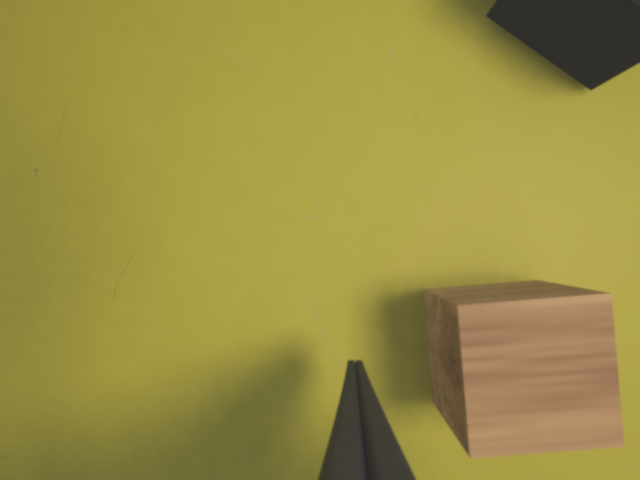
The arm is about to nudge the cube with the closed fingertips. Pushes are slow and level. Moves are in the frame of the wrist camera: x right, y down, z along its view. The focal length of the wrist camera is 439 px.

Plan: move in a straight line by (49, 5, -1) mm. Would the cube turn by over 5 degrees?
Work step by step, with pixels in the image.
The push goes from (353, 377) to (499, 393).
In the image, it goes mostly right.
The center of mass is at (508, 355). Projected to the push's height, it's at (520, 363).
The push's line passes below the center of mass.
Pushing right, below the center of mass, turns it counterclockwise.
Answer: Yes.

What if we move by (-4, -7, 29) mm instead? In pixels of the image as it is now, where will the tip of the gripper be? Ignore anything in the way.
(338, 336)

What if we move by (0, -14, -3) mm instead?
(354, 338)
